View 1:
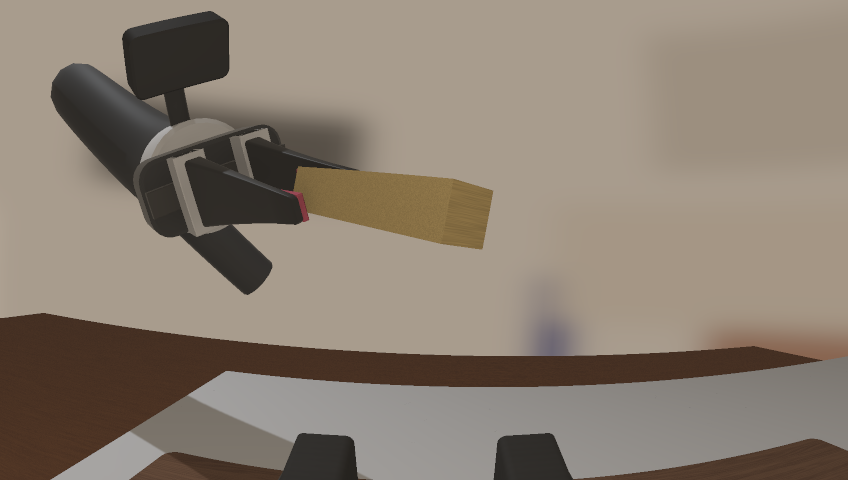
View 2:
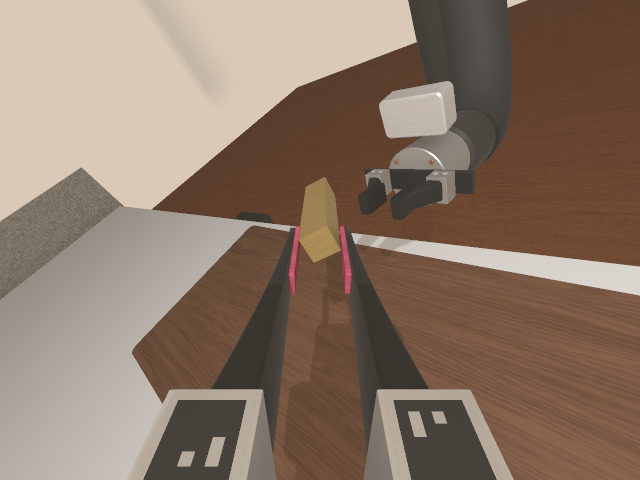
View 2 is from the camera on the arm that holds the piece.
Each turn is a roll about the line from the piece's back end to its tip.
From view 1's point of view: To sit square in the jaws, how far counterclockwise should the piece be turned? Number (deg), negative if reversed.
28
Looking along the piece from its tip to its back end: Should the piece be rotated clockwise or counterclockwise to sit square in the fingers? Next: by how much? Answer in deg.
28° counterclockwise
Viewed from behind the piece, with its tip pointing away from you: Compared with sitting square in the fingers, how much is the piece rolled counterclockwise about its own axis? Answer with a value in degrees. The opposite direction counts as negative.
28
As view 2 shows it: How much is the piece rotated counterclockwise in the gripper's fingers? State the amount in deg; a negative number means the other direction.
28
